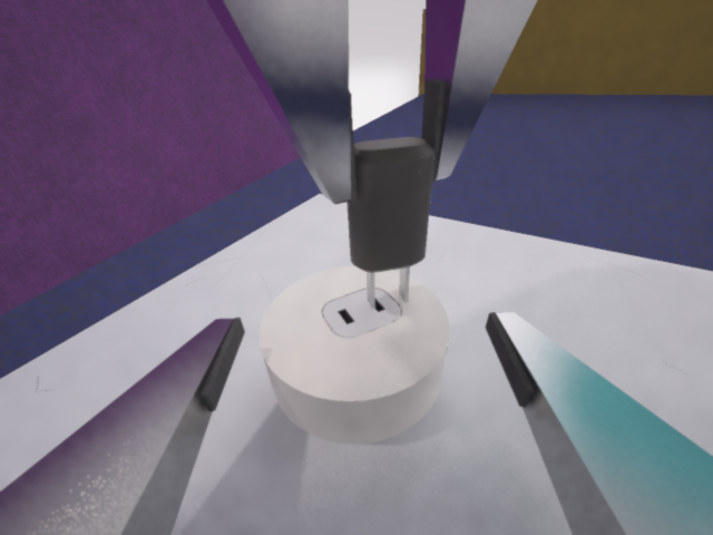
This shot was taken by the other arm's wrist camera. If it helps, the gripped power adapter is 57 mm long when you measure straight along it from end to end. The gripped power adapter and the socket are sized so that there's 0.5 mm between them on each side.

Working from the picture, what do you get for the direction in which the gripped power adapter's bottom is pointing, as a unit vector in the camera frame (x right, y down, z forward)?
[0.04, 0.83, 0.56]
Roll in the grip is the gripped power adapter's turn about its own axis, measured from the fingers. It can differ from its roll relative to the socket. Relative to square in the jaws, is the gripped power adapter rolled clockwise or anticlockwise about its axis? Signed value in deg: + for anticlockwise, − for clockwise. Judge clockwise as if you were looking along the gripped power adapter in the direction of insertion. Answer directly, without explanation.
-15.3
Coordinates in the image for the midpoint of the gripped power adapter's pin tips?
[387, 300]
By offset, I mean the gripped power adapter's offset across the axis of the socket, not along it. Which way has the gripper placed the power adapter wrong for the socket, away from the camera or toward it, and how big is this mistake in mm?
Away from the camera, 5.3 mm.
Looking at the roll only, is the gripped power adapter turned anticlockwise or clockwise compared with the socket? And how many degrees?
clockwise, 15.3 degrees
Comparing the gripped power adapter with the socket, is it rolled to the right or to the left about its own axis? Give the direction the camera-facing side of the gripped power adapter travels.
left
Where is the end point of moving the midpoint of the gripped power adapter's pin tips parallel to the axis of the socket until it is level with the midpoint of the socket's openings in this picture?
[387, 300]
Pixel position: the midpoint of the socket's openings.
[361, 310]
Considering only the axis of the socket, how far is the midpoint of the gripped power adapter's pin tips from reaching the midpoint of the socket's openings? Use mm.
0.2 mm
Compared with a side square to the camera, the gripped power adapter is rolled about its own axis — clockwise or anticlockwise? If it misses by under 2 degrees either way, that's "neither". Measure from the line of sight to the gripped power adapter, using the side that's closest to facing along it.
anticlockwise
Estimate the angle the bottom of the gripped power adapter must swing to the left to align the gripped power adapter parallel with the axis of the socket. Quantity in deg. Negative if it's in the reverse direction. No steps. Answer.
0.0
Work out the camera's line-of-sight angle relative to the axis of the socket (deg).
48.3 degrees
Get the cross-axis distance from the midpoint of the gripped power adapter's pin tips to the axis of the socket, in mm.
11.0 mm
